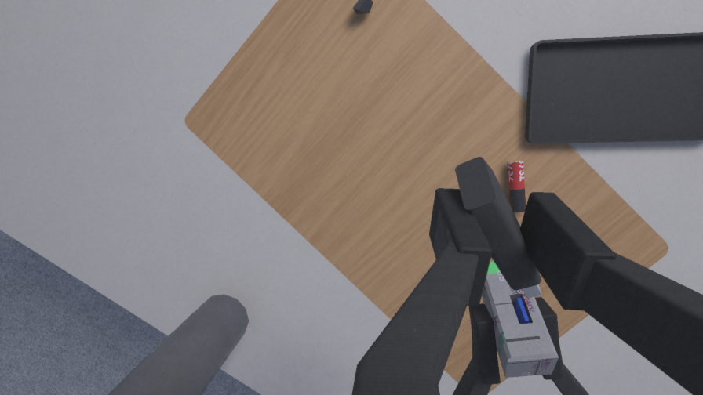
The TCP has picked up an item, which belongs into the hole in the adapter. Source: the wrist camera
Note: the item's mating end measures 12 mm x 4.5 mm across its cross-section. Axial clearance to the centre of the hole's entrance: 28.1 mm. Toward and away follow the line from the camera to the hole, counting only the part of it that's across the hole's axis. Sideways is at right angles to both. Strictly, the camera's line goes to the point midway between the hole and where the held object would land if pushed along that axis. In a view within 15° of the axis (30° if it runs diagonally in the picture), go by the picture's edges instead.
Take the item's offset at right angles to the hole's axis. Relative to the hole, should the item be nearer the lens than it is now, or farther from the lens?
Farther

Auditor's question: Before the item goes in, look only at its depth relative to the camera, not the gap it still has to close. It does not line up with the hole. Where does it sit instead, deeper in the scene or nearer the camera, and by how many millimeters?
Nearer the camera, 5.6 mm

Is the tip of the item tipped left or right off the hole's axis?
Right

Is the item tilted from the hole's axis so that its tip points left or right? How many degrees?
Right, 19°

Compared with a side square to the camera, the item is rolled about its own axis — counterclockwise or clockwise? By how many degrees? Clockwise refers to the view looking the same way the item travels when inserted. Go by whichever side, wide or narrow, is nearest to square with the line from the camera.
Clockwise, 9°

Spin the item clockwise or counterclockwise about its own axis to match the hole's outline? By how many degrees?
Counterclockwise, 2°
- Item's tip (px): (528, 280)
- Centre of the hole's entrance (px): (520, 308)
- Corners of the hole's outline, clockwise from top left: (509, 294), (522, 293), (533, 322), (519, 324)
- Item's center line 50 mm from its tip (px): (474, 182)
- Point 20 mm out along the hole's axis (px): (526, 279)
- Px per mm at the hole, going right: 3.0
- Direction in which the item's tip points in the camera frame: [0.54, 0.60, 0.59]
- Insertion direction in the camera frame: [0.20, 0.70, 0.68]
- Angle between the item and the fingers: 75°
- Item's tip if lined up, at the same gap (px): (529, 265)
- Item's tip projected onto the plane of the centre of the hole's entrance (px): (519, 321)
